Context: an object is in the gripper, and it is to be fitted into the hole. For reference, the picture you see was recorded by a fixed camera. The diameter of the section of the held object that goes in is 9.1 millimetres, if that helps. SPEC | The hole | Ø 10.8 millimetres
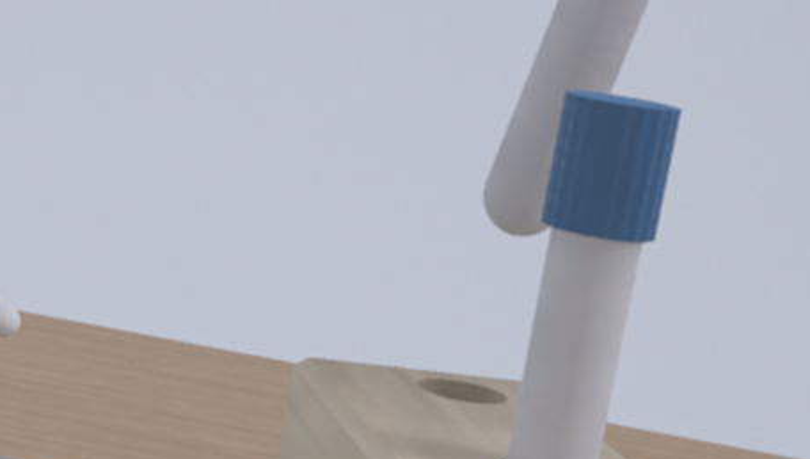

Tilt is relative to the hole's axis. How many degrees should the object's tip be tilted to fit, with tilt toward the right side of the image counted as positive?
11°

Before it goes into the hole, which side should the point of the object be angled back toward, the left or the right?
It should be angled back toward the right.

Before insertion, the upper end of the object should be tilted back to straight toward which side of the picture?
Left

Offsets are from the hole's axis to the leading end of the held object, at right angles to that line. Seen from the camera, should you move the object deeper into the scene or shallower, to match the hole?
Deeper

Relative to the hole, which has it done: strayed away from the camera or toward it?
toward

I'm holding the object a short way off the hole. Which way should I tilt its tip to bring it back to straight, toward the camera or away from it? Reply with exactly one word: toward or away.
toward

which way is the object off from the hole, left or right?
right

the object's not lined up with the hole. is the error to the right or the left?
to the right
